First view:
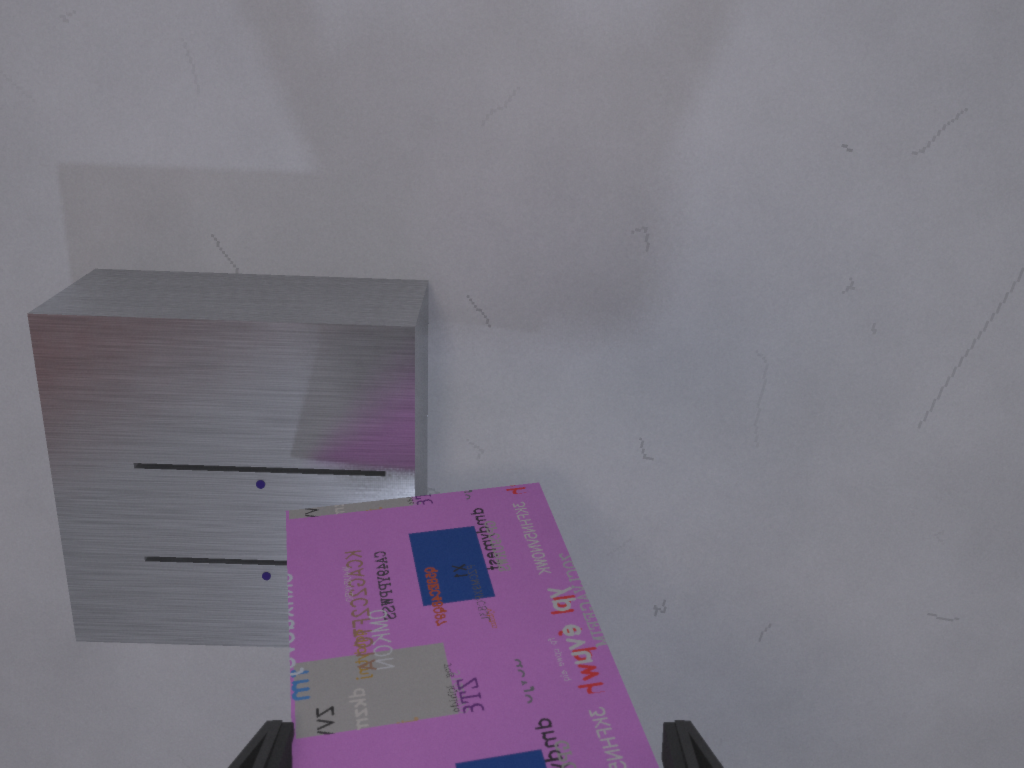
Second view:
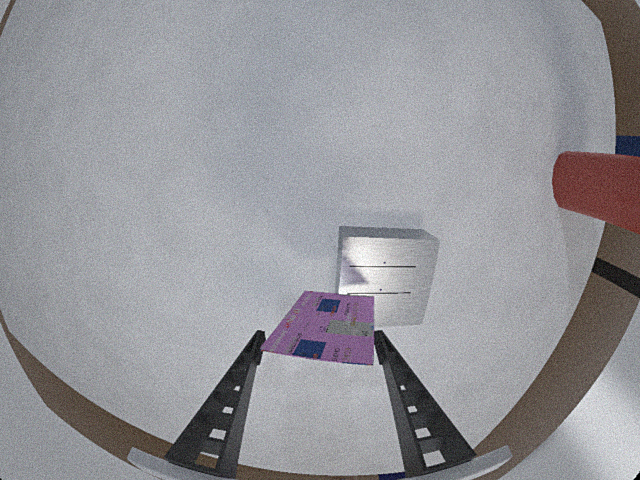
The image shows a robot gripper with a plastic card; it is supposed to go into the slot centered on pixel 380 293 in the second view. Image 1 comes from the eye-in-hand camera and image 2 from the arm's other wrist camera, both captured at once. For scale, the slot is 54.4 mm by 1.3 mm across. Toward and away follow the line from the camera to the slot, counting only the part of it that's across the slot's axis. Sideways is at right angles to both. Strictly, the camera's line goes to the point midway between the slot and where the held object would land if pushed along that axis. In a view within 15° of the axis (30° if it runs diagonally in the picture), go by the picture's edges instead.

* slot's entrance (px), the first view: (259,469)
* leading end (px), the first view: (415,497)
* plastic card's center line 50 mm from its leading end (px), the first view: (453,665)
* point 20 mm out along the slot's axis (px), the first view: (236,514)
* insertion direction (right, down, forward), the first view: [0.00, -0.37, 0.93]
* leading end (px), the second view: (338,293)
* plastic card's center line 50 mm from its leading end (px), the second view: (327,324)
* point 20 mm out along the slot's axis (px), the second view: (386,305)
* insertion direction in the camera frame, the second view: [0.00, -0.25, 0.97]
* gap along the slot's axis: 5.8 mm
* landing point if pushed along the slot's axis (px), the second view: (338,290)
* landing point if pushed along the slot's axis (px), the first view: (417,484)
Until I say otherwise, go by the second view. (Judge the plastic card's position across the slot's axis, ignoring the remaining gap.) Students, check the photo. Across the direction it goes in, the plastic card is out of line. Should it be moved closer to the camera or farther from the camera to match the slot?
Farther
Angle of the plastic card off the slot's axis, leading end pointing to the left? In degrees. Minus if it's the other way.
-9
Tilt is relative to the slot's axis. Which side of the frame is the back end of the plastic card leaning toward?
Left
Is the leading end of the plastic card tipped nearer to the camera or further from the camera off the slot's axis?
further
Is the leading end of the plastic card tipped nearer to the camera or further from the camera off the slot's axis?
further
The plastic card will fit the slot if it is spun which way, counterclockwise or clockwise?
clockwise
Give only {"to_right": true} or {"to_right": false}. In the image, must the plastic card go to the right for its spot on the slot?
{"to_right": true}
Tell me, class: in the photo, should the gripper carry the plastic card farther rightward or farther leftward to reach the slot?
It should carry it farther rightward.
